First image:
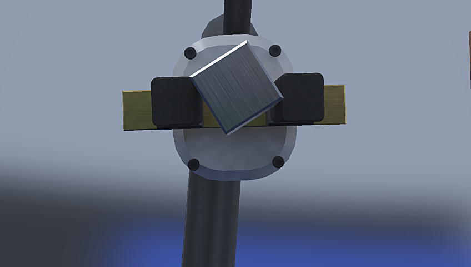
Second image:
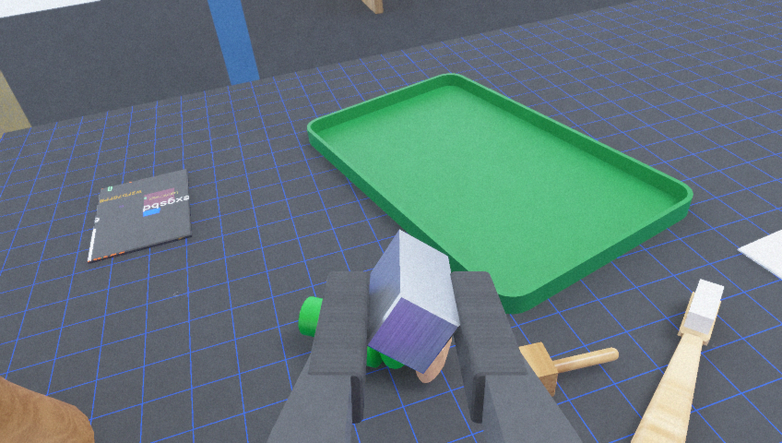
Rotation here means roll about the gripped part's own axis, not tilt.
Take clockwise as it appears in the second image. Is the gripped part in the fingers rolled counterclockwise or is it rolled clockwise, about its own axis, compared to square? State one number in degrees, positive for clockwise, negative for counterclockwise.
31
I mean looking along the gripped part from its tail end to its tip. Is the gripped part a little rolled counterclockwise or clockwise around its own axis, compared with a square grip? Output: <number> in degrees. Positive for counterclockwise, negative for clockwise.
-31
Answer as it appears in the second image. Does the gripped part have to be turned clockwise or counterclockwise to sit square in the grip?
Counterclockwise
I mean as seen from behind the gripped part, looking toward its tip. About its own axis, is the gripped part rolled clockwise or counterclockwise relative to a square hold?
Clockwise
